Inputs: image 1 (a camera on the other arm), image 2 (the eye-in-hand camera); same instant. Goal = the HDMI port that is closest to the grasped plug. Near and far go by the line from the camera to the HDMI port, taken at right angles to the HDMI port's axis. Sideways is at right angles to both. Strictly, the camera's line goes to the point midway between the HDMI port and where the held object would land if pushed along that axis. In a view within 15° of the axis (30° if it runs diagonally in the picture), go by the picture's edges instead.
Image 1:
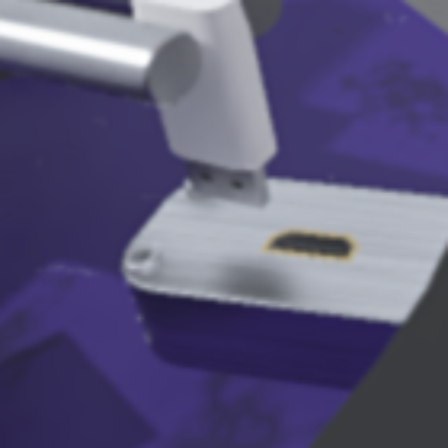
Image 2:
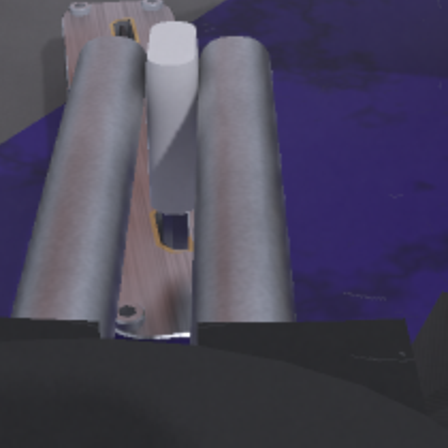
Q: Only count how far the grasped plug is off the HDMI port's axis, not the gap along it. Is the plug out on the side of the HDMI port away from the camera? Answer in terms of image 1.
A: Yes
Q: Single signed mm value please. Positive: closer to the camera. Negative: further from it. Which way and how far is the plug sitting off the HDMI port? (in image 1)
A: -6.9
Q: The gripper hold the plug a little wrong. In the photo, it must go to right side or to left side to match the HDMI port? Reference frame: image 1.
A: Right side
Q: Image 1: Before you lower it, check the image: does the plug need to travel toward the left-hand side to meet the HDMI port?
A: No
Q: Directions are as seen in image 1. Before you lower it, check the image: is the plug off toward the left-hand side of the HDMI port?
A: Yes
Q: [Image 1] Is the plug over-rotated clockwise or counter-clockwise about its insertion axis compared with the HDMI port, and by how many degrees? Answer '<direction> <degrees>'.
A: clockwise 10
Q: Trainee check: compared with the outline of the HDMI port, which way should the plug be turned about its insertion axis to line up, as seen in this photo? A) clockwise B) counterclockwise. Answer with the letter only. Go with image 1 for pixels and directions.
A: B
